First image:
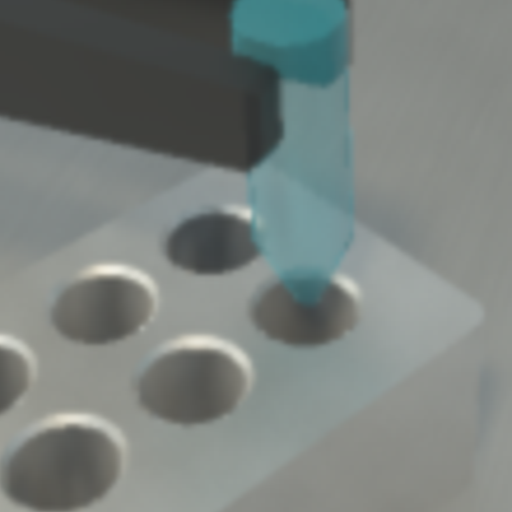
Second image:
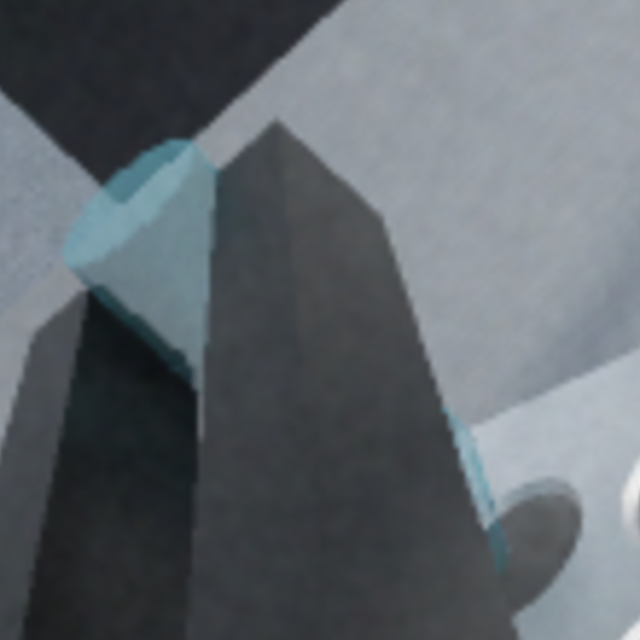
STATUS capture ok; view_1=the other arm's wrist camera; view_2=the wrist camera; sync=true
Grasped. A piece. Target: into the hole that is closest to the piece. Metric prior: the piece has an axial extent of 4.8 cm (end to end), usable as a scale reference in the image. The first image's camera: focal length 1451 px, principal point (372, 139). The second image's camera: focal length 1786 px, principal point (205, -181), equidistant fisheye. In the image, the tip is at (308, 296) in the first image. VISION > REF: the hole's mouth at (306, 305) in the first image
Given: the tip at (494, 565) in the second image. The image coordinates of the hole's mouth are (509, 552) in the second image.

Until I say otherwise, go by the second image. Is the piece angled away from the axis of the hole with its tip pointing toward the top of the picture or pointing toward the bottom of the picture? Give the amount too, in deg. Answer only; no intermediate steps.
3° down
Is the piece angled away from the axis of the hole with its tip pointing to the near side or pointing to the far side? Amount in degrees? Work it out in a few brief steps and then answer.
If it were straight, the piece would be seen about 56° from end-on
It's seen about 55° from end-on
Its rear end leans 56 - 55 = 1° to the near side, so its tip points to the far side
So: 1° to the far side
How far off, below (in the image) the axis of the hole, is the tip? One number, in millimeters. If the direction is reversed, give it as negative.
1.7
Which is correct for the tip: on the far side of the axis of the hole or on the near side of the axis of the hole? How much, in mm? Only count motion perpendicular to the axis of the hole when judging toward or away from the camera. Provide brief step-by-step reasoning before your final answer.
The second image: tip at (494, 565), hole at (509, 552)
The first image: tip at (308, 296), hole at (306, 305)
Let g be the gap along the axis, d the offset away from the second image's camera, and s the offset downward in the second image
s ≈ 1.7 mm
In the second image it looks 0.3 mm out along the axis: 0.83 g + 0.55 d = 0.3
In the first image it looks 0.3 mm across the axis (right is positive): 0.99 d + 0.13 s = 0.3
Solving: g = 0.3 mm, d = 0.1 mm
So: 0.1 mm to the far side
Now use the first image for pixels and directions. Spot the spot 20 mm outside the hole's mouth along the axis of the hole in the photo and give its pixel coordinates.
(301, 193)
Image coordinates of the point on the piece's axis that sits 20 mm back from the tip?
(300, 188)
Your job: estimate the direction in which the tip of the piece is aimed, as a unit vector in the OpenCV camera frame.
[0.02, 0.78, 0.63]
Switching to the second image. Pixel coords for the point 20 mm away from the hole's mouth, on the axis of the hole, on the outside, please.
(359, 420)
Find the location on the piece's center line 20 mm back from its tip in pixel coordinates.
(351, 427)
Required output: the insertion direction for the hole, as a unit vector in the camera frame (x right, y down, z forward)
[0.68, 0.71, 0.18]
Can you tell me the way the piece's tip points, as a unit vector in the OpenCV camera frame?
[0.65, 0.74, 0.19]
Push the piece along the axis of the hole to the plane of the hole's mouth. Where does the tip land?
(495, 566)
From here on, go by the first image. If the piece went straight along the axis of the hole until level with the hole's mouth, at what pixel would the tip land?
(308, 297)
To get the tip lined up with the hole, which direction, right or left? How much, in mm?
0.3 mm left
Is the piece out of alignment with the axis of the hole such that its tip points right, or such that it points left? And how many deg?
1° right
